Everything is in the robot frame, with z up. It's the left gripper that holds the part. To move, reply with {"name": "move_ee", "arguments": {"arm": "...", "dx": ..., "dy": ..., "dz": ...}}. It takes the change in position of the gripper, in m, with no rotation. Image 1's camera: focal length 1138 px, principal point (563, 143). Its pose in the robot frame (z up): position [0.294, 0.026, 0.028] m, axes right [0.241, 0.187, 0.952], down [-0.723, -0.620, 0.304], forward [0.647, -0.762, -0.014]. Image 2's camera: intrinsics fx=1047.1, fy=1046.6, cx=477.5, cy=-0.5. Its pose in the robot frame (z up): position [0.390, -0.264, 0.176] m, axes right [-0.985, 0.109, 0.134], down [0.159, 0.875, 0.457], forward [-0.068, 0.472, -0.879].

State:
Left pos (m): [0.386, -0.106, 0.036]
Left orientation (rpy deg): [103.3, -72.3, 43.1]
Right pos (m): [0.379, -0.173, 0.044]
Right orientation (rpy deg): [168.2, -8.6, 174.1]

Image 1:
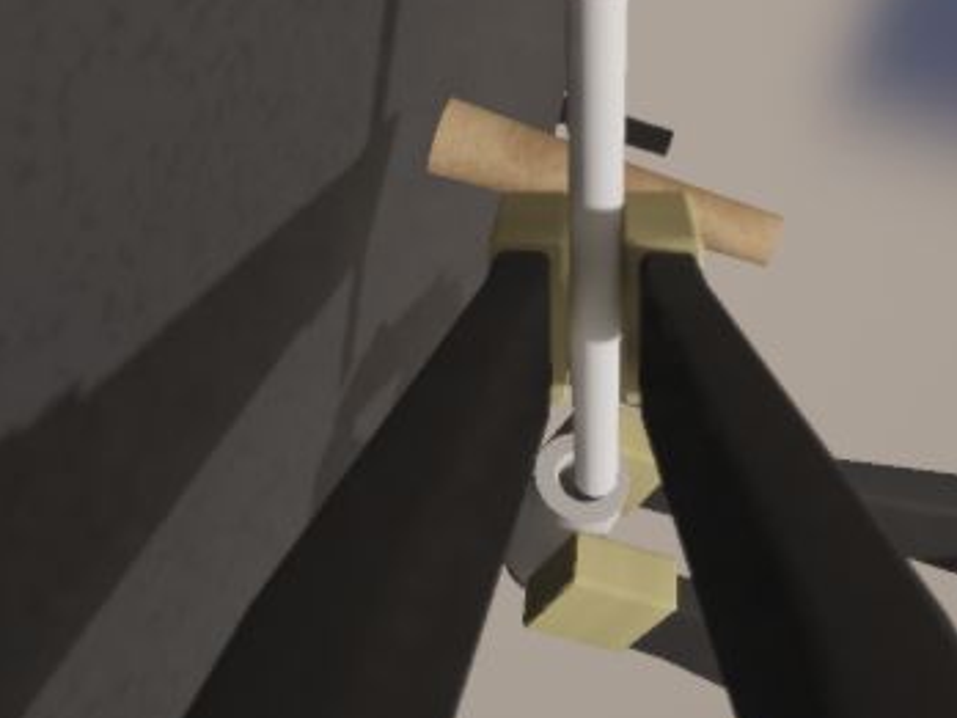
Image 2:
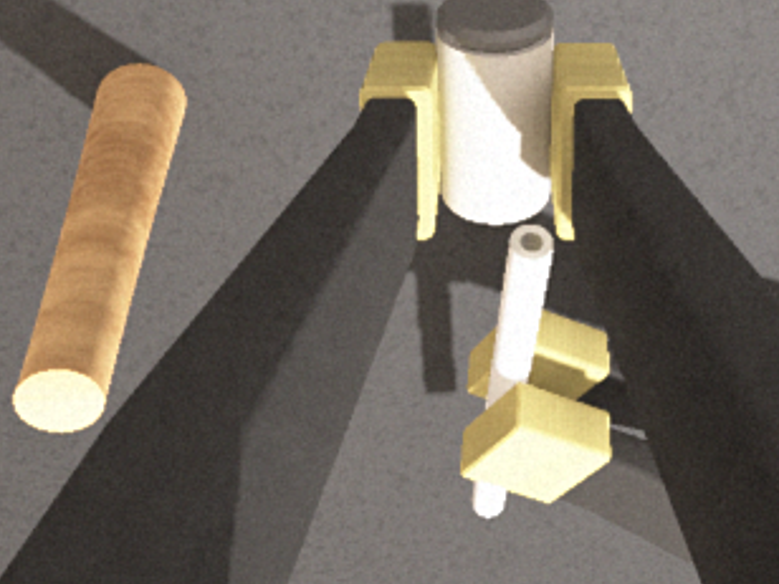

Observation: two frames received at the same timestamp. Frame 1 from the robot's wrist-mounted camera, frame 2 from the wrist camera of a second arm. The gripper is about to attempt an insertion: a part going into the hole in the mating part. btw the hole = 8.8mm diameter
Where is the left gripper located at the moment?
[0.386, -0.106, 0.036]
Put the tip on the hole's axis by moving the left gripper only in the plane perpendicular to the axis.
{"name": "move_ee", "arguments": {"arm": "left", "dx": 0.006, "dy": -0.001, "dz": -0.001}}
